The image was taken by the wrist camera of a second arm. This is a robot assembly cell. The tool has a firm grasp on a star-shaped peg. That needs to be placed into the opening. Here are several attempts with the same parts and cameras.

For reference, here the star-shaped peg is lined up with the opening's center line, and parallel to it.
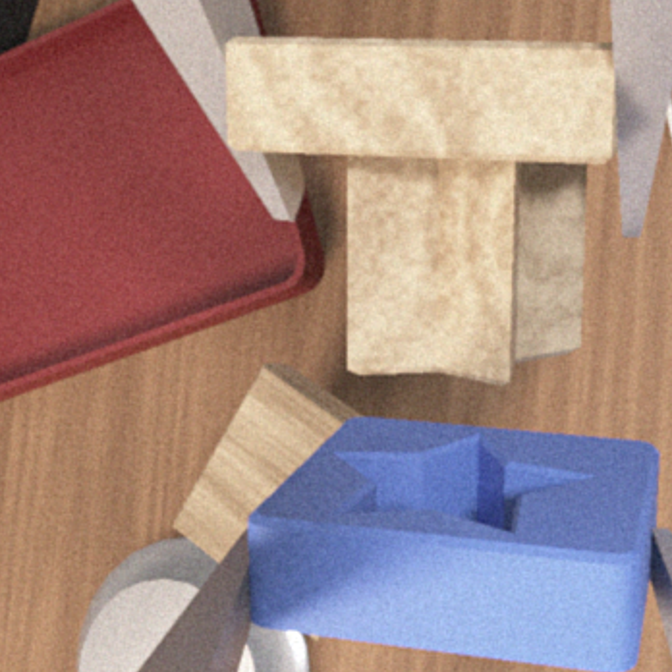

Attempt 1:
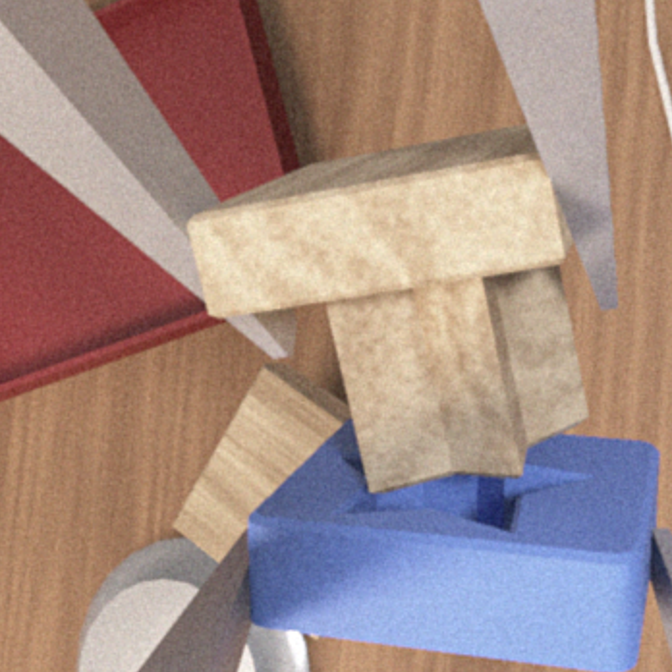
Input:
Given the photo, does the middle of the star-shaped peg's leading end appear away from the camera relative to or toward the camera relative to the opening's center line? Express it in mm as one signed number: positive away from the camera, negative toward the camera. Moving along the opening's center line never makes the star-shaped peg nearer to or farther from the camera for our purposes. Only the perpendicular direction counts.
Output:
+4.0
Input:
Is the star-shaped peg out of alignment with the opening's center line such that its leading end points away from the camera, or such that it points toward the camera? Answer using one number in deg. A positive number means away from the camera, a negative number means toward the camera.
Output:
0
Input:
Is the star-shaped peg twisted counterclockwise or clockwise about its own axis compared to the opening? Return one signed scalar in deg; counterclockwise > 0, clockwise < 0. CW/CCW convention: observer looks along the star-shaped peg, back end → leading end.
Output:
0
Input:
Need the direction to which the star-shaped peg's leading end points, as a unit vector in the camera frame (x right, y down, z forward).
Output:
[0.20, 0.96, 0.19]
